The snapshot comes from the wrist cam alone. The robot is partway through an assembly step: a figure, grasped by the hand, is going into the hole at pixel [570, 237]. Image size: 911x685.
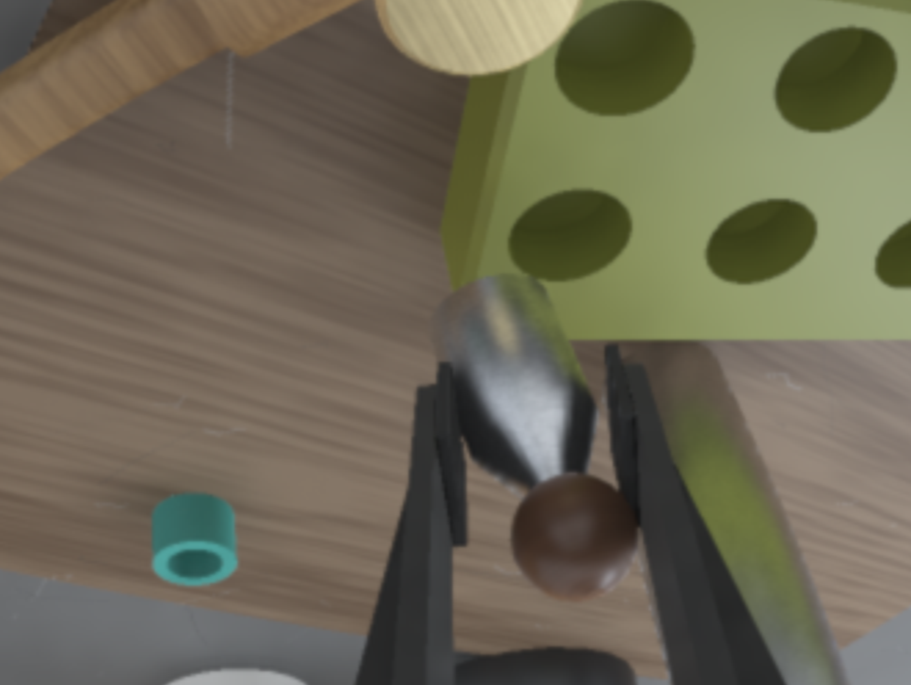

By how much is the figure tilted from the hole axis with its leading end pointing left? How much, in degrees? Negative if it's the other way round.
6
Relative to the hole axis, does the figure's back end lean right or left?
Right
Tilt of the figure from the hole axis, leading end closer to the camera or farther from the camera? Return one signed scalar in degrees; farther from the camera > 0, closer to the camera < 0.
-6
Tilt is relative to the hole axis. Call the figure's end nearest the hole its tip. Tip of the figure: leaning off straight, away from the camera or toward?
Toward
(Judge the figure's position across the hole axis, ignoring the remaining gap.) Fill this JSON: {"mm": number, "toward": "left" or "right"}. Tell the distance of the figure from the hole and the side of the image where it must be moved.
{"mm": 15, "toward": "right"}
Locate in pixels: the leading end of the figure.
(487,314)
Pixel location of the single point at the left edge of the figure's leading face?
(431,335)
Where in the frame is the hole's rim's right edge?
(631,220)
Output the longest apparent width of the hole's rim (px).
127 px
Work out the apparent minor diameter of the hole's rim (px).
88 px
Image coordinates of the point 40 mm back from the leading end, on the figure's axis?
(582,558)
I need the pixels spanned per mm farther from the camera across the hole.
4.6
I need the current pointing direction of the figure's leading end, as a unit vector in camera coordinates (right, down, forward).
[-0.31, -0.83, 0.47]
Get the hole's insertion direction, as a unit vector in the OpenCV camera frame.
[-0.19, -0.81, 0.55]
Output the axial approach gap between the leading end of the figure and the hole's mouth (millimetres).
12 mm
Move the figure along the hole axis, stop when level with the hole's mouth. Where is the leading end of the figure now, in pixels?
(474,255)
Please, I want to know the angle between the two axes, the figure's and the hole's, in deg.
9°
